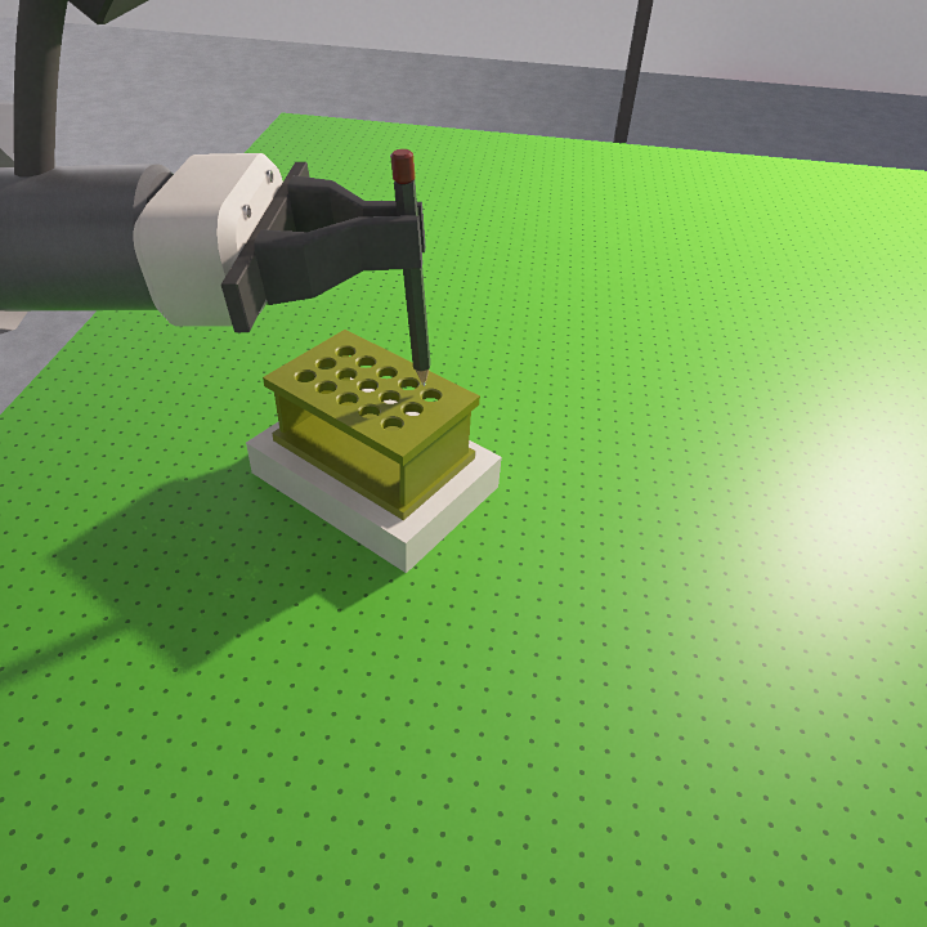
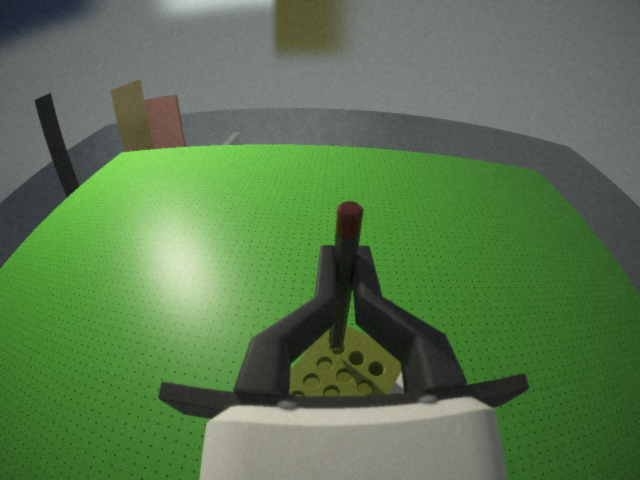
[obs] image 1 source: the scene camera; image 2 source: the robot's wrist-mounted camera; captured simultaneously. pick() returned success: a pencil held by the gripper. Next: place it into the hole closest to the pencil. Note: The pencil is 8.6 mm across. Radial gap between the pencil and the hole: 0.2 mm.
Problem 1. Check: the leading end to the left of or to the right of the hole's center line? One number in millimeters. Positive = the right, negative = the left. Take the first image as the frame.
-3.4

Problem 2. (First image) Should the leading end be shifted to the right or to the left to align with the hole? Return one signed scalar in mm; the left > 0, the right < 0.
-3.4

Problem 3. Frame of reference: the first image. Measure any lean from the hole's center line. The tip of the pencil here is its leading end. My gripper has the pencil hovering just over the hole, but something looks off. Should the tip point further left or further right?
Further left.

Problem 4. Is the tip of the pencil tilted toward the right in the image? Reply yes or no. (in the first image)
yes

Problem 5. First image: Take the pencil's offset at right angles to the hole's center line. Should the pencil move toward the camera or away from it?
toward

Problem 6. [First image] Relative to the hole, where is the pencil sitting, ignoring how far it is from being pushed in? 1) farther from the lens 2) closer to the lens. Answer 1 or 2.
1

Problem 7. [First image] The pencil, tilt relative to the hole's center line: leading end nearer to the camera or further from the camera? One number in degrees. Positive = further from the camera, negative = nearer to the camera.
-1
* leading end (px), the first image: (423, 385)
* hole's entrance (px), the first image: (431, 394)
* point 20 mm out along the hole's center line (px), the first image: (431, 359)
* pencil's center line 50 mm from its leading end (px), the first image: (414, 288)
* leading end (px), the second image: (335, 350)
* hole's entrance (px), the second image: (337, 347)
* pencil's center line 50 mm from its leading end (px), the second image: (340, 304)
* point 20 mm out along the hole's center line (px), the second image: (339, 330)
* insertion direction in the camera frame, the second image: [-0.01, 0.77, 0.63]
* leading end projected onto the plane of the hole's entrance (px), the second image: (334, 352)
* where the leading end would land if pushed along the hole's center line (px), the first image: (423, 391)

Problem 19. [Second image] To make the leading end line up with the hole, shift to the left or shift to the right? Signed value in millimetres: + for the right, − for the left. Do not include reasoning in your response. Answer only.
1.4

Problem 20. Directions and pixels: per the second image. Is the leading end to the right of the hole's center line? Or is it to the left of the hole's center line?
left
